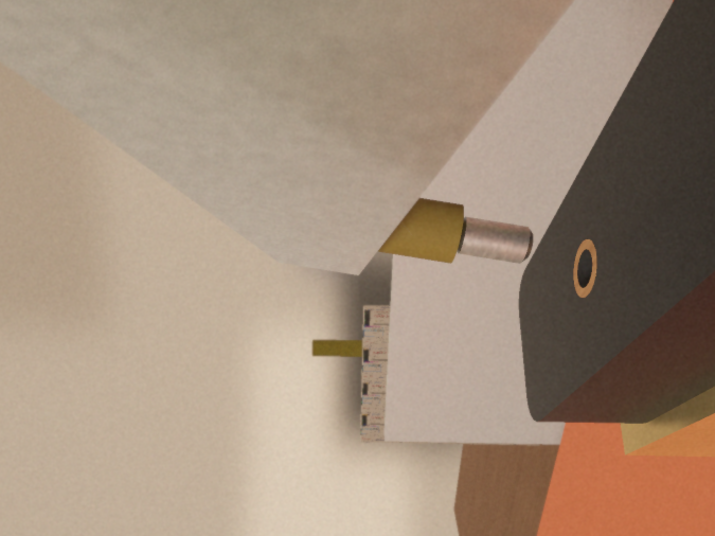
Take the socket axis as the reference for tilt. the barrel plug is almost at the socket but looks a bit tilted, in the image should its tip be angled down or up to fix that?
its tip should be angled up.
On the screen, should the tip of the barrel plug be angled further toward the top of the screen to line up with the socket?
Yes
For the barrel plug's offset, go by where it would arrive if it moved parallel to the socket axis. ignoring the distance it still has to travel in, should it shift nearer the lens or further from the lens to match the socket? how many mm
further from the lens, 3 mm
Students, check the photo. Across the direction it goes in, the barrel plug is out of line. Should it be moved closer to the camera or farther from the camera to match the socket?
Farther
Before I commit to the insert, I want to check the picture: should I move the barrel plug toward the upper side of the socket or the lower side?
Move it toward the lower side in the picture.
